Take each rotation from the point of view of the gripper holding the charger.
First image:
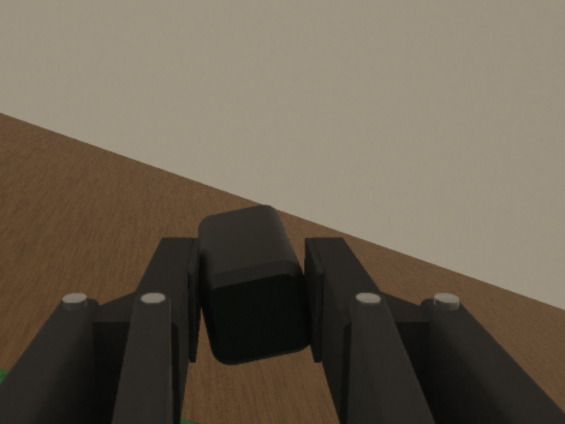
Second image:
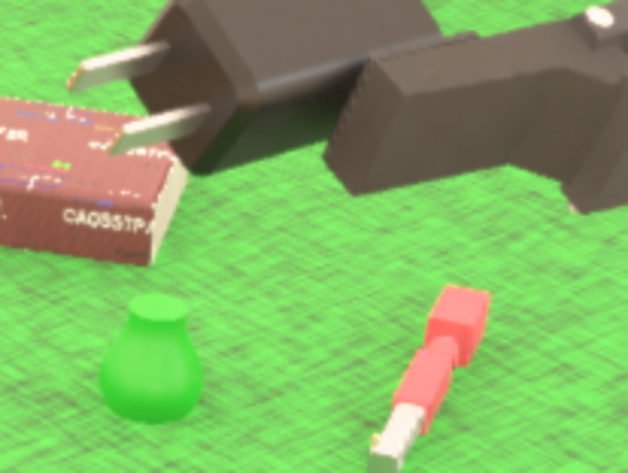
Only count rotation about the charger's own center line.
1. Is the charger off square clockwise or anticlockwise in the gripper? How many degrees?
anticlockwise, 11.5°

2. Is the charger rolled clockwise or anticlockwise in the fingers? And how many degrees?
anticlockwise, 11.5°

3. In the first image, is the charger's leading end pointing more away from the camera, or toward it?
away
